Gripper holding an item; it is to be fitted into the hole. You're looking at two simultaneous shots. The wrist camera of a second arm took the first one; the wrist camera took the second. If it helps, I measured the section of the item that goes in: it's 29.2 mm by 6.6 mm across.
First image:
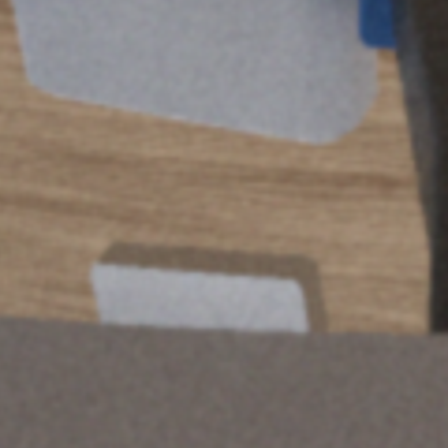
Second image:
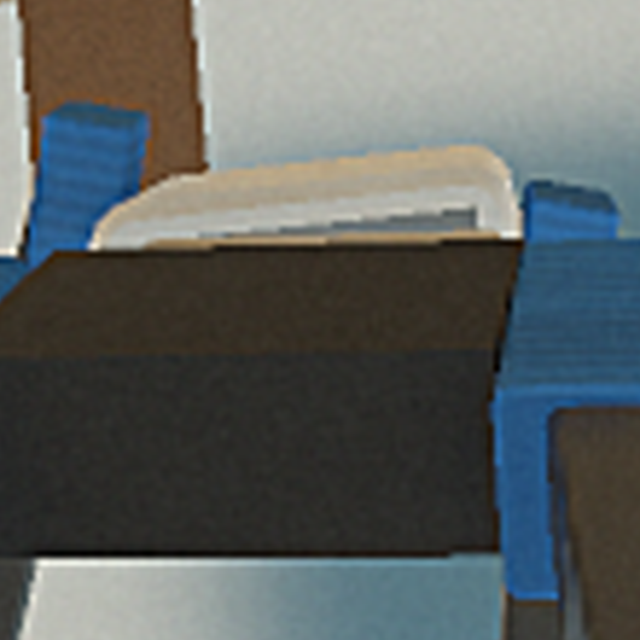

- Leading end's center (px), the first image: (200, 260)
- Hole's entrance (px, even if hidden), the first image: (183, 91)
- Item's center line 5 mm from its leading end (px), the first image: (206, 293)
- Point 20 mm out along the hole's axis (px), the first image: (203, 227)
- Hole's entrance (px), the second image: (324, 259)
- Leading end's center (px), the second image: (326, 271)
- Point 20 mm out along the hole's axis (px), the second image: (309, 286)
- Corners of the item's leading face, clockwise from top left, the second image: (158, 239), (494, 230), (498, 304), (165, 311)
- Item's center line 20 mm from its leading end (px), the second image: (281, 349)
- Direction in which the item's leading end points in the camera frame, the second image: [-0.01, -0.27, 0.96]
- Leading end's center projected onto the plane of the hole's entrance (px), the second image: (345, 237)
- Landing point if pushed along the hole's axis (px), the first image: (173, 80)
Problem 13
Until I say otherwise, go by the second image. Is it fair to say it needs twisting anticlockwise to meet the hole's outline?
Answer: Yes
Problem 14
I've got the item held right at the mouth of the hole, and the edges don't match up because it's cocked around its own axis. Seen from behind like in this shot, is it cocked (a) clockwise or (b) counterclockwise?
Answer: a
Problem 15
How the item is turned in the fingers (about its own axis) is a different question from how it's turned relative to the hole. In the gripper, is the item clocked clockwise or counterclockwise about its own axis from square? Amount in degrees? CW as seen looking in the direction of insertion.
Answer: 0 degrees
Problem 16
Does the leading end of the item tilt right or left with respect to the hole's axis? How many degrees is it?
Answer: 6 degrees right
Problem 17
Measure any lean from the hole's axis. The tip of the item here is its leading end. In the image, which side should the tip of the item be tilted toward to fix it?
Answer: Left
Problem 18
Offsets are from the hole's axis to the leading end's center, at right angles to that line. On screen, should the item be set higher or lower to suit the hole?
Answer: lower
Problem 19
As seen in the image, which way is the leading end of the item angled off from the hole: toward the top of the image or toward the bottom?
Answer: top
